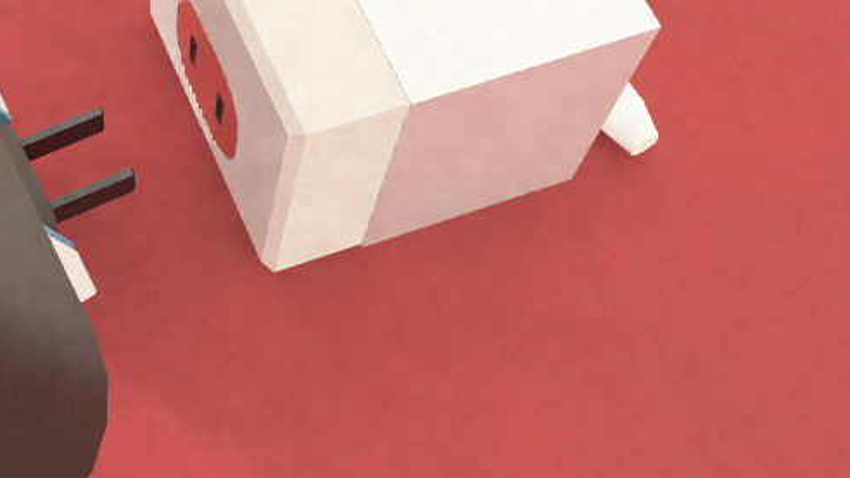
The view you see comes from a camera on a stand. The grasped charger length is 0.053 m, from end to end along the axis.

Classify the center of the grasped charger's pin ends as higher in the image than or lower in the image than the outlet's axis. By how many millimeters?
6.8 mm lower
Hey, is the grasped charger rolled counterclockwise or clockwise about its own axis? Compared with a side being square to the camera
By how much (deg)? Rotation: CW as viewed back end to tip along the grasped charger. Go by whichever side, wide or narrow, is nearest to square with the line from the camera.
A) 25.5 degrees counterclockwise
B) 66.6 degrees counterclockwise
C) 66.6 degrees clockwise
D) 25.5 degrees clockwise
A
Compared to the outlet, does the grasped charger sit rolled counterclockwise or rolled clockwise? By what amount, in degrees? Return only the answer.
2.5 degrees clockwise
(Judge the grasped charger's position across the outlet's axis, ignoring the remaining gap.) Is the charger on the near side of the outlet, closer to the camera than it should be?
Yes
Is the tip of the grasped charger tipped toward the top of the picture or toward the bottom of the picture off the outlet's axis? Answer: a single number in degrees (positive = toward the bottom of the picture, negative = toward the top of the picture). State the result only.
-5.5
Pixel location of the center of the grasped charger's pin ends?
(118, 148)
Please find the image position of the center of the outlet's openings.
(205, 79)
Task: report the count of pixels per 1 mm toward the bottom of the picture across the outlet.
5.8
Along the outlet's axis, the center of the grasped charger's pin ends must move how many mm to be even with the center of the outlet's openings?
18.9 mm
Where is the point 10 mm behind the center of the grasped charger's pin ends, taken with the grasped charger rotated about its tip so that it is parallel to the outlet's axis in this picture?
(62, 165)
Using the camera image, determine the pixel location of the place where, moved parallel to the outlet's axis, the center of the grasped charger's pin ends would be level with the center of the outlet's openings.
(222, 116)
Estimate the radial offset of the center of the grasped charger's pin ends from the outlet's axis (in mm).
7.8
